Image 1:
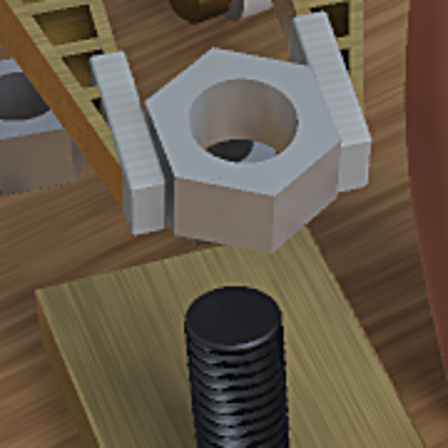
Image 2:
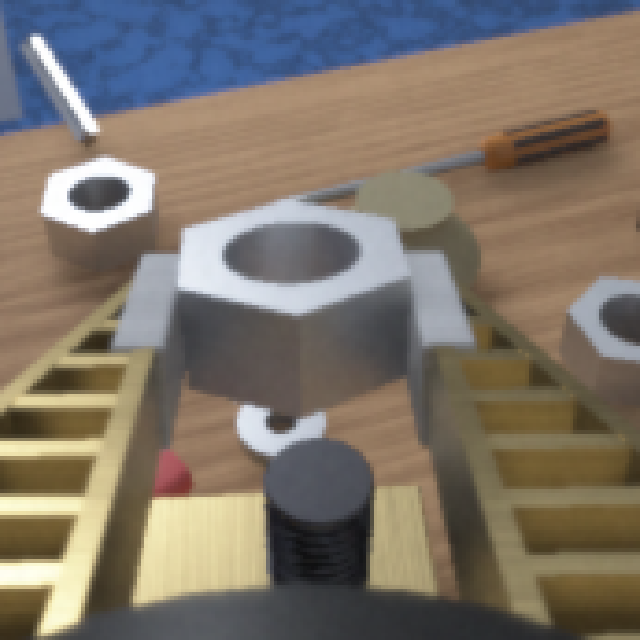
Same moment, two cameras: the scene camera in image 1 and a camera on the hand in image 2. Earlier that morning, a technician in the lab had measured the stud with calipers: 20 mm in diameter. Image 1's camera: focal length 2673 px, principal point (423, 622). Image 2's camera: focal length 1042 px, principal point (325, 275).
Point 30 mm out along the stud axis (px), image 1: (223, 194)
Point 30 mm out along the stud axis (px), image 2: (319, 358)

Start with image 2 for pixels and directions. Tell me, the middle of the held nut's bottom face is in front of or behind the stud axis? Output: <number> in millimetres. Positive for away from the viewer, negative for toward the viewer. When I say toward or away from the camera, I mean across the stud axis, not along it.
-0.3
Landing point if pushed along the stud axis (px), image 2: (297, 480)

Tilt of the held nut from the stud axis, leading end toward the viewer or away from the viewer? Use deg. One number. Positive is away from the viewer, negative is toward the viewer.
-13

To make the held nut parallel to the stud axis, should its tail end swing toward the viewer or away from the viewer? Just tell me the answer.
Toward
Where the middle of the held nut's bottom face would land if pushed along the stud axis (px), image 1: (250, 310)
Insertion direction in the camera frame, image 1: [0.01, 0.68, 0.73]
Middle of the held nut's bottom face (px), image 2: (295, 349)
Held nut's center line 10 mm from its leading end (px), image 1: (242, 145)
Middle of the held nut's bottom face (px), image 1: (241, 180)

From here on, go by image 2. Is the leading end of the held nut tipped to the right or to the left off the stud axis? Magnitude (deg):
Right, 1°
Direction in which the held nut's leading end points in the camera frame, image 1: [-0.08, 0.51, 0.86]
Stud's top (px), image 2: (319, 478)
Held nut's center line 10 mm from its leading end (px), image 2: (293, 293)
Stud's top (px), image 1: (232, 315)
